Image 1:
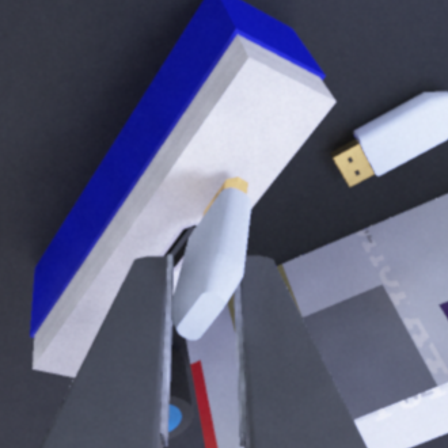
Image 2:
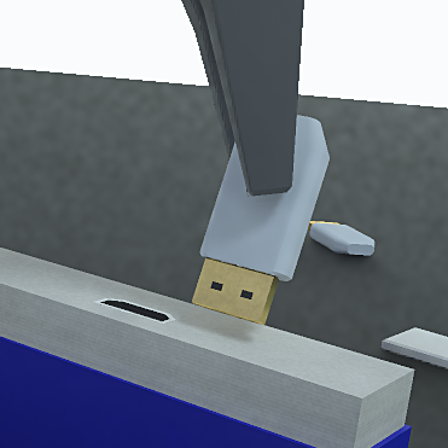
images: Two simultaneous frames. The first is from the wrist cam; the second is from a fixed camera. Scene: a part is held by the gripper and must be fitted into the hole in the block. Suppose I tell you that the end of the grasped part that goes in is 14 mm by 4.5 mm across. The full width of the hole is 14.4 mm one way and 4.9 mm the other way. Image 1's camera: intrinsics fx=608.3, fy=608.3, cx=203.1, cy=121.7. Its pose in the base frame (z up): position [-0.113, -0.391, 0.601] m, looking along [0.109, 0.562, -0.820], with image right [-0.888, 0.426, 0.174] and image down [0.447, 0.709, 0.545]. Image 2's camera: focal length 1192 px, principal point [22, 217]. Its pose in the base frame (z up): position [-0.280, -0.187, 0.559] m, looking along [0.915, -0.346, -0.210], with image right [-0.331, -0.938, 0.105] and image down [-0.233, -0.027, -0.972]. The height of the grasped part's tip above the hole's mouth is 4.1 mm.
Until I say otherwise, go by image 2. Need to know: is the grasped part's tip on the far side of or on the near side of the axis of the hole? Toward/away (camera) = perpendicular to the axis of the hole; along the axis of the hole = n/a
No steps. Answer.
near side

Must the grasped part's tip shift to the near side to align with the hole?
no

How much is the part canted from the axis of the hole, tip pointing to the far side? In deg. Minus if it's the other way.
-18.2

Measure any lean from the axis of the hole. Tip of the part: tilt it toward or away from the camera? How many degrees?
Away, 18.2°

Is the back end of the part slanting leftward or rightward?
It slants rightward.

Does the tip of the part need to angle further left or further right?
Further right

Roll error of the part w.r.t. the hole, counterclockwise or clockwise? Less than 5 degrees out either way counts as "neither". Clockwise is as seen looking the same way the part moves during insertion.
neither

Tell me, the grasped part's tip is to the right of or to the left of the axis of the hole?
right

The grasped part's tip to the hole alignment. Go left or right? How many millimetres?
left, 17.3 mm
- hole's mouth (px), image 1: [181, 245]
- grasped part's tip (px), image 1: [223, 199]
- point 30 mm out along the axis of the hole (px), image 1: [202, 350]
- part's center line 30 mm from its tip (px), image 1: [207, 282]
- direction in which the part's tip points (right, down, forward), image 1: [0.13, -0.38, 0.91]
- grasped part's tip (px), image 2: [229, 314]
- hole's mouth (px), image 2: [137, 310]
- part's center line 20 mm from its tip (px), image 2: [261, 212]
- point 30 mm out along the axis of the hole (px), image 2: [156, 158]
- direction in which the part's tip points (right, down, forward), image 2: [-0.32, 0.95, -0.08]
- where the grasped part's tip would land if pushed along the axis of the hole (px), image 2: [226, 335]
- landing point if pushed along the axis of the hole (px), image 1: [220, 188]

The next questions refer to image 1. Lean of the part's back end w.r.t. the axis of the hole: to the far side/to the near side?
near side

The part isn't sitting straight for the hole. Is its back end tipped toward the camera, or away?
Toward
